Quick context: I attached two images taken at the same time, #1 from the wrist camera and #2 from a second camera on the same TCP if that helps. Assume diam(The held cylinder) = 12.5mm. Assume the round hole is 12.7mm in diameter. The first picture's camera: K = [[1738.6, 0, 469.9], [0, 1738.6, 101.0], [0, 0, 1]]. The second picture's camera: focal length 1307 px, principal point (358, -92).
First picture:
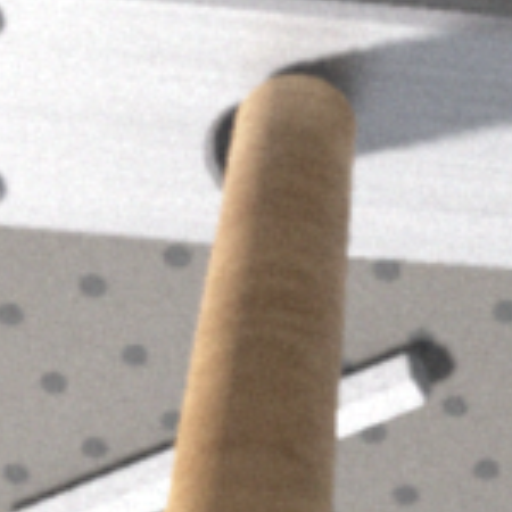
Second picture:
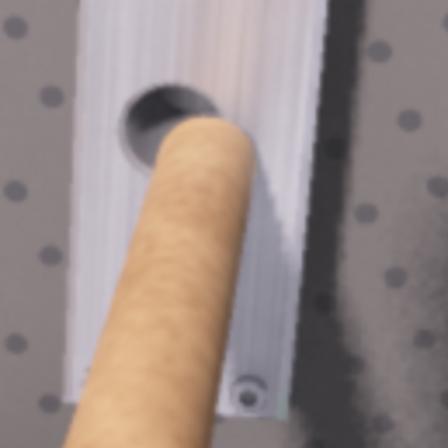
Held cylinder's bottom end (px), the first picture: (296, 127)
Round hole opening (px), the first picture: (271, 154)
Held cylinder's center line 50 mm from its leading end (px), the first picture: (257, 441)
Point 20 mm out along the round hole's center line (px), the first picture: (256, 259)
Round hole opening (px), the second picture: (173, 133)
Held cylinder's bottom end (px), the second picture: (207, 161)
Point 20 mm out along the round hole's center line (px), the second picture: (149, 211)
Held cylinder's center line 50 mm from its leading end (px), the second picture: (146, 417)
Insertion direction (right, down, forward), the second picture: [0.00, -0.28, 0.96]
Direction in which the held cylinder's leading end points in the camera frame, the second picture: [0.00, -0.28, 0.96]
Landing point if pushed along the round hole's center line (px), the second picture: (209, 153)
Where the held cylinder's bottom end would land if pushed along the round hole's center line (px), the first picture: (297, 117)

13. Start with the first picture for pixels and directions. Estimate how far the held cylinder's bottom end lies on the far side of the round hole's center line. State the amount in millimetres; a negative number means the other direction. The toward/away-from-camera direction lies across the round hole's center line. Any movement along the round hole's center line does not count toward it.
-4.9

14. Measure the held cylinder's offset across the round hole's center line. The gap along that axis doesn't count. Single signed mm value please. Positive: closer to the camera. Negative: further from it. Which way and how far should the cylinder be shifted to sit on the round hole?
-4.9
